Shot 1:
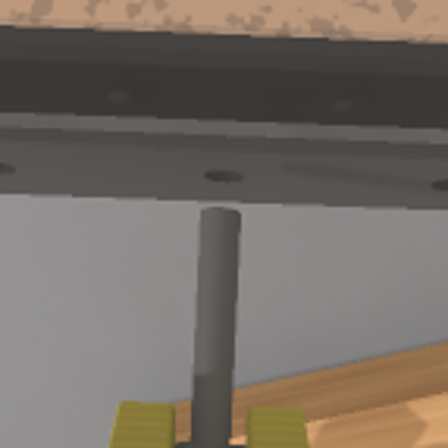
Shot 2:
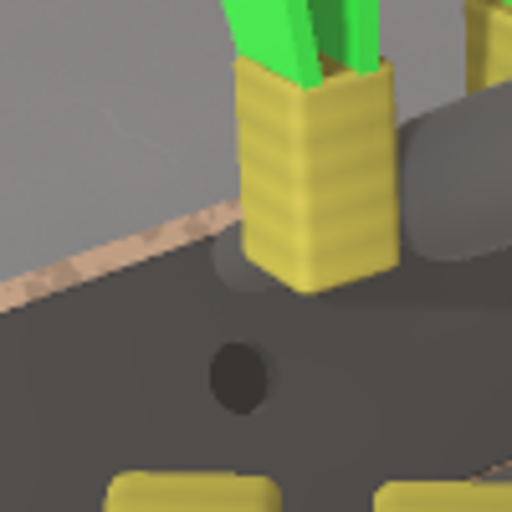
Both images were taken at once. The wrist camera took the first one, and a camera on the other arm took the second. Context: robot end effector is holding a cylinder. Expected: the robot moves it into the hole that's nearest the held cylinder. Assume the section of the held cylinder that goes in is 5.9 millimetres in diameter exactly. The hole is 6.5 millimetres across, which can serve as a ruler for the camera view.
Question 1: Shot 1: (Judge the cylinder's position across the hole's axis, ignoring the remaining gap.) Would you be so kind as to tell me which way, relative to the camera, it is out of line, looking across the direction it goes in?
Toward the camera
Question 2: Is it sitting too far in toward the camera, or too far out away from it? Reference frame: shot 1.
Too far in toward the camera
